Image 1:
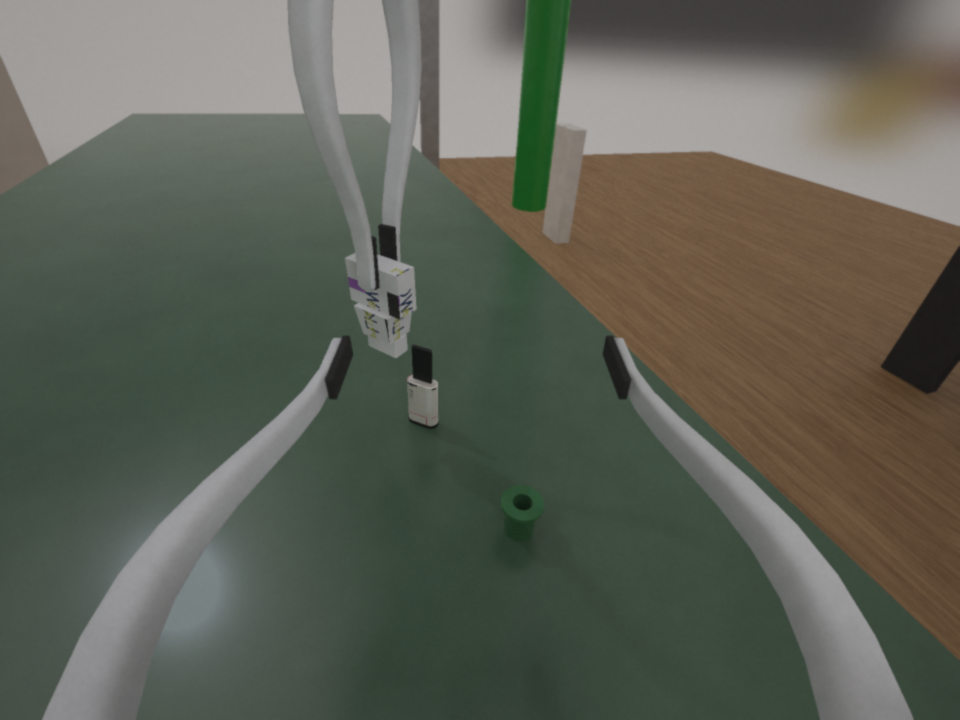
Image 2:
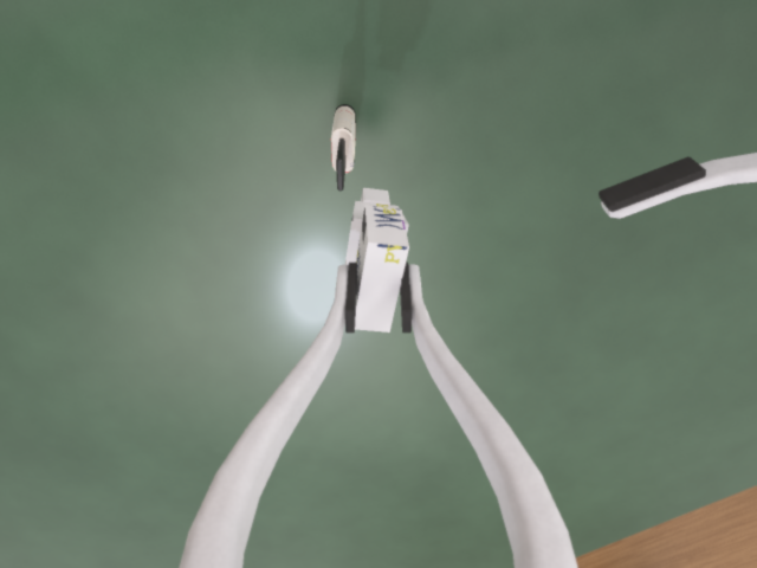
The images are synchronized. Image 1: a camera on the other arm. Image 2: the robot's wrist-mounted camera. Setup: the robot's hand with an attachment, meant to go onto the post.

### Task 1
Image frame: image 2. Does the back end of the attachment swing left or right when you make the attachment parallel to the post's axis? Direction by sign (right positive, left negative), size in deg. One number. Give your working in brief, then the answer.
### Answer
Leading end at [371, 212]
30 mm back along its center line: [376, 257]
If it were straight, that would be at [371, 257]
The difference has a component of 4.5 px right
At about 3.19 px/mm, that's 4.5 / 3.19 = 1.4 mm
Its back end leans asin(1.4 / 30) = 3° that way, so its leading end points left
So: -3
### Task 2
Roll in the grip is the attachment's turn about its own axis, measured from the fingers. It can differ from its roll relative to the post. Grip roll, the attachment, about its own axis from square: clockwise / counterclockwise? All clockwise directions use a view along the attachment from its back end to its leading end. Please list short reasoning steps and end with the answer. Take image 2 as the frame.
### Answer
Across its leading end, its midline runs from [358, 210] to [384, 213]
Square in the fingers, that would run from [358, 212] to [384, 212]
So it's rolled about 9° clockwise
So: Clockwise
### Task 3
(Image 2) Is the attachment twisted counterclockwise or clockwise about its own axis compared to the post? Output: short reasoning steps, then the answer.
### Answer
Across its leading end, its midline runs from [358, 210] to [384, 213]
Matched to the post, that would run from [358, 212] to [384, 212]
So it's rolled about 9° clockwise
So: Clockwise
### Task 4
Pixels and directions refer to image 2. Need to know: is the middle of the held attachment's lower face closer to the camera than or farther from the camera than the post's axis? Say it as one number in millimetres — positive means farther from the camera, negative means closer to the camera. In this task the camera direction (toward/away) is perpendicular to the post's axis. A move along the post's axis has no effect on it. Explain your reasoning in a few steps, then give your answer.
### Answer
Image 2: leading end at [371, 212], post at [339, 176]
Image 1: leading end at [388, 347], post at [421, 347]
Let g be the gap along the axis, d the offset away from image 2's camera, and s the offset to the right in image 2
s ≈ 11.8 mm
In image 2 it looks 11.2 mm out along the axis: 0.41 g + 0.91 d - 0.07 s = 11.2
In image 1 it looks 0.1 mm out along the axis: 0.83 g + 0.31 d - 0.46 s = 0.1
Solving: g = 2.1 mm, d = 12.3 mm
So: 12.3
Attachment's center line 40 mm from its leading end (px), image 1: [380, 276]
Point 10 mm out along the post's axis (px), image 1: [421, 330]
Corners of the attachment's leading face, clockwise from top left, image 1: [368, 345], [380, 337], [408, 349], [396, 358]
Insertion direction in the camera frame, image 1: [-0.05, 0.82, 0.56]
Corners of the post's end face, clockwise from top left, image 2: [337, 161], [340, 161], [342, 190], [338, 190]
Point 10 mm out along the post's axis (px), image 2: [338, 188]
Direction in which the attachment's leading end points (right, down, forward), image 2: [-0.06, -0.58, 0.81]
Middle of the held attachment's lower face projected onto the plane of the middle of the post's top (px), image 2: [371, 209]
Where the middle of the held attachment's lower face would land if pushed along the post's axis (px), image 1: [388, 351]
